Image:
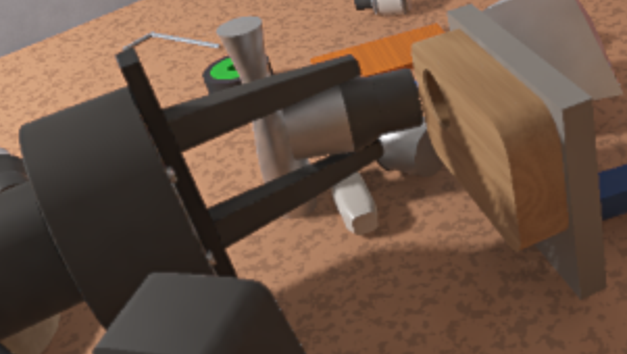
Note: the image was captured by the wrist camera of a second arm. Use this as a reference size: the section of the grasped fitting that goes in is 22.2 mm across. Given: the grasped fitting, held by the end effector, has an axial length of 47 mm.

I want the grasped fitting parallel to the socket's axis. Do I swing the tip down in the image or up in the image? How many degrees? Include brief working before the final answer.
Tip at (415, 96)
30 mm back along its center line: (334, 116)
If it were straight, that would be at (337, 124)
The difference has a component of 8.6 px up in the image
At about 2.8 px/mm, that's 8.6 / 2.8 = 3.1 mm
Its rear end leans asin(3.1 / 30) = 6° that way, so its tip points down in the image
Final answer: 6° up
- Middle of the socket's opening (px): (435, 100)
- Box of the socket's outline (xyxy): [423, 71, 448, 128]
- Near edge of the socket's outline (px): (443, 97)
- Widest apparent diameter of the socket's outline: 60 px
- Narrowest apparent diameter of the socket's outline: 15 px
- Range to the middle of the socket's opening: 28.9 cm
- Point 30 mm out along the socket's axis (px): (360, 127)
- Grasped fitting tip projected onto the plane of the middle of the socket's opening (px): (434, 90)
